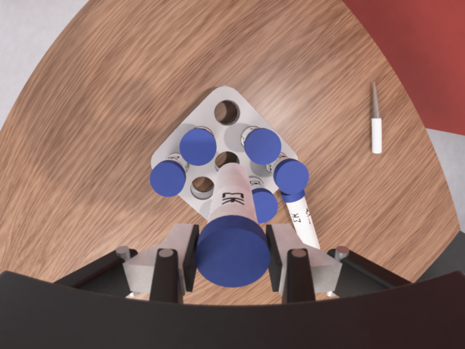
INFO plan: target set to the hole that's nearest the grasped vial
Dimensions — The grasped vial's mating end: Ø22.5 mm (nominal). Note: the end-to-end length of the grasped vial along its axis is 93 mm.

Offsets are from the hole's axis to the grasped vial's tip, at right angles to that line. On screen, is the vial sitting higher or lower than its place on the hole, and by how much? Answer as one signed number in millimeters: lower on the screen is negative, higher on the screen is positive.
+4.2 mm
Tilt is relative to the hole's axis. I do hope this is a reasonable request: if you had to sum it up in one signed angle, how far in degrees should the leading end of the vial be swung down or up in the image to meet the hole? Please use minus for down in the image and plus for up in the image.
-2°
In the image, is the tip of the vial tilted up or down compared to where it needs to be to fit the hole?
up
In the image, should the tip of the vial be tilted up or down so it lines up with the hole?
down
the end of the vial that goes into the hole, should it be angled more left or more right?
left
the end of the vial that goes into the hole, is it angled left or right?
right
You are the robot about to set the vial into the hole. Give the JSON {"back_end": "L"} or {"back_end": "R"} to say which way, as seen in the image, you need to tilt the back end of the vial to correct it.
{"back_end": "R"}
